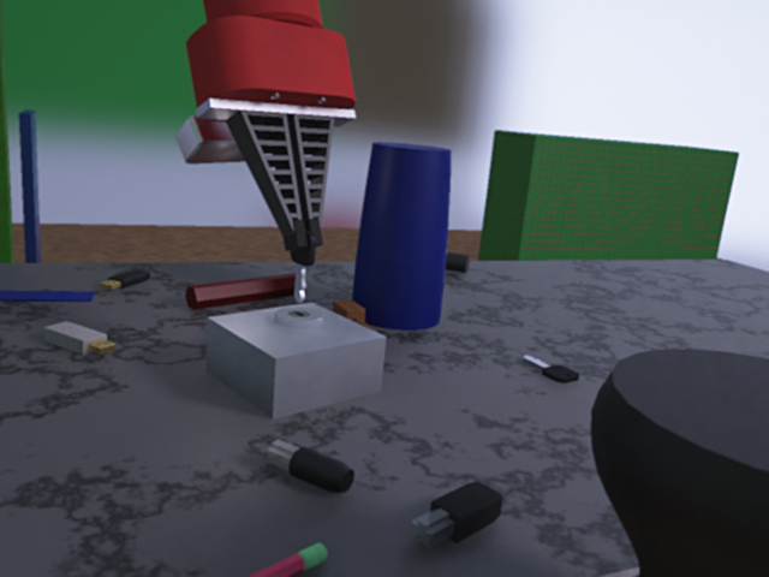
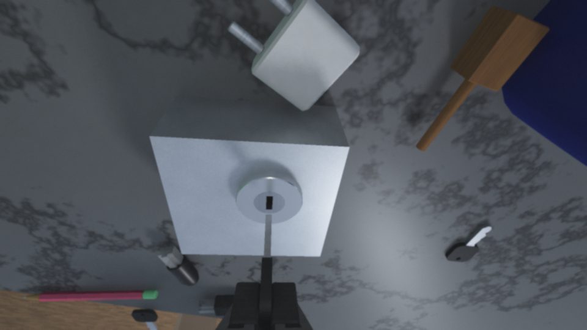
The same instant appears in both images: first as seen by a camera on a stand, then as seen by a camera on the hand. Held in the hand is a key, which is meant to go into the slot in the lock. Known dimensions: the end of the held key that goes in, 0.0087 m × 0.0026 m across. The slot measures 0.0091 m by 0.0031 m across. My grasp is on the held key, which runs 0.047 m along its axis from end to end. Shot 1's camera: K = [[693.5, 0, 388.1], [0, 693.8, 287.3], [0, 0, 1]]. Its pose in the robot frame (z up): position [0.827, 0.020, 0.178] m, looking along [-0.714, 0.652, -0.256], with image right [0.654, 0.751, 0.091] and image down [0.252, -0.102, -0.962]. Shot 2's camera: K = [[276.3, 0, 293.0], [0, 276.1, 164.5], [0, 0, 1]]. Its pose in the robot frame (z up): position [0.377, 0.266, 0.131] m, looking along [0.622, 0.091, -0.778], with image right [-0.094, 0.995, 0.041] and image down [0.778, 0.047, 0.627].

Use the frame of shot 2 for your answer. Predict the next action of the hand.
It's lined up and straight, so push it straight in.
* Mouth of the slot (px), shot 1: (299, 313)
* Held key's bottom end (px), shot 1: (299, 301)
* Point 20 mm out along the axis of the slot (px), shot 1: (300, 284)
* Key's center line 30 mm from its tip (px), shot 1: (302, 256)
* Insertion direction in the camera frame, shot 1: [-0.09, 0.96, 0.26]
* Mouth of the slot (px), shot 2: (269, 202)
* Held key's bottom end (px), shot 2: (268, 216)
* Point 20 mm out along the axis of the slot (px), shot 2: (268, 238)
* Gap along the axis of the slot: 8.3 mm
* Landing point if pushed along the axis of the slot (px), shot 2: (269, 202)
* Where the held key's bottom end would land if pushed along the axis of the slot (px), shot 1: (298, 313)
